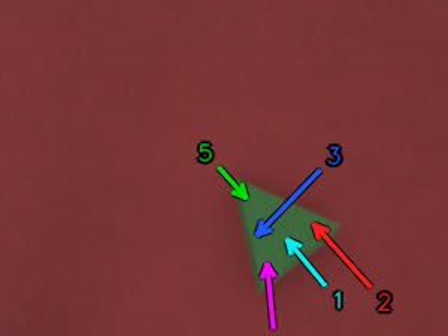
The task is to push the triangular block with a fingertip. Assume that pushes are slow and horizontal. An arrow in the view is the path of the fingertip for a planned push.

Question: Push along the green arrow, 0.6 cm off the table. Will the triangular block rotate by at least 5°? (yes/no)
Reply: no
